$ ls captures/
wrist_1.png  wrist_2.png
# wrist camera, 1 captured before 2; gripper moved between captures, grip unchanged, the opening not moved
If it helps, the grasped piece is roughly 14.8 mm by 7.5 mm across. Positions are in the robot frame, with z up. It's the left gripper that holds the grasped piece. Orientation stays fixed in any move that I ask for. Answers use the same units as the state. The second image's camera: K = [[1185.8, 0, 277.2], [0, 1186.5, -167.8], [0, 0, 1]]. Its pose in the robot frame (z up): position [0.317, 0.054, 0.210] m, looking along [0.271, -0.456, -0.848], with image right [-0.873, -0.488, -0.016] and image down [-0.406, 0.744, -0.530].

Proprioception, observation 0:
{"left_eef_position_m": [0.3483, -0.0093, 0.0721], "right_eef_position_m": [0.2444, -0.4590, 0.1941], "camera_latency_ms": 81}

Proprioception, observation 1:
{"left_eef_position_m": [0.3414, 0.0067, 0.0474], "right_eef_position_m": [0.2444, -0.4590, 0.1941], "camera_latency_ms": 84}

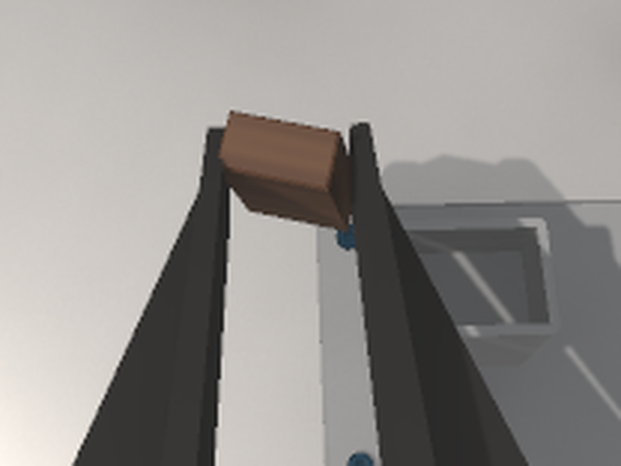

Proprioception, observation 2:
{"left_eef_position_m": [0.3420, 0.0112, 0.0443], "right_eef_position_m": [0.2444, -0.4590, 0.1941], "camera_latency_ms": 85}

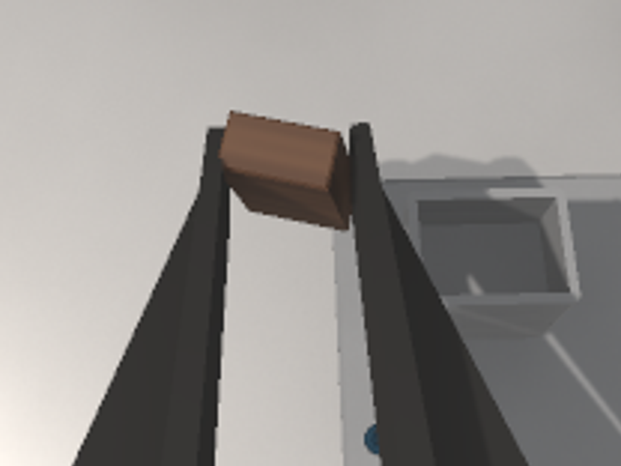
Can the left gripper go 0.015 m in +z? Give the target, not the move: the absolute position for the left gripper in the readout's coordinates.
[0.3420, 0.0112, 0.0593]
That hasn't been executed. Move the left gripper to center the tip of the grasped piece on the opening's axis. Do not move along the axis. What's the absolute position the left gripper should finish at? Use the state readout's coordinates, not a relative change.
[0.3153, 0.0034, 0.0443]
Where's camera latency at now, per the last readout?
85 ms
